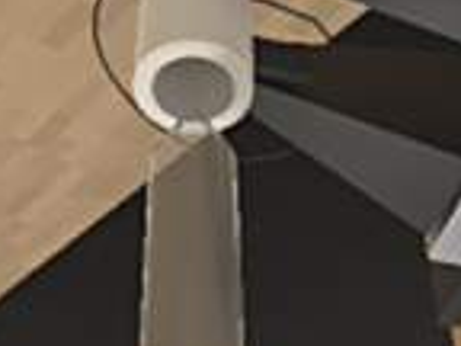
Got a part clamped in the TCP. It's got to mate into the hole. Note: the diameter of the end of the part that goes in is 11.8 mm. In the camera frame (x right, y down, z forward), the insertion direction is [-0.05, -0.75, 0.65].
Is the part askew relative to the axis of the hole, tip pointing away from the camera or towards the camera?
Away
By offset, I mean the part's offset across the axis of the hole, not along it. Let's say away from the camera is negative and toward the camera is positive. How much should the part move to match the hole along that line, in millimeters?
+2.9 mm
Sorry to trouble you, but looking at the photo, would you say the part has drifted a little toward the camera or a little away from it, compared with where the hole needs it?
away
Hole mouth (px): (193, 90)
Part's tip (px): (193, 115)
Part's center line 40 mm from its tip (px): (192, 329)
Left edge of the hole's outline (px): (150, 88)
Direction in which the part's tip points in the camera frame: [-0.07, -0.72, 0.69]
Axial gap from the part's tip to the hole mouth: 2.2 mm
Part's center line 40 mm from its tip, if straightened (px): (187, 339)
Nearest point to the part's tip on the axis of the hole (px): (193, 100)
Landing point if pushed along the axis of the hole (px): (193, 105)
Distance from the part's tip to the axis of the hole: 2.9 mm
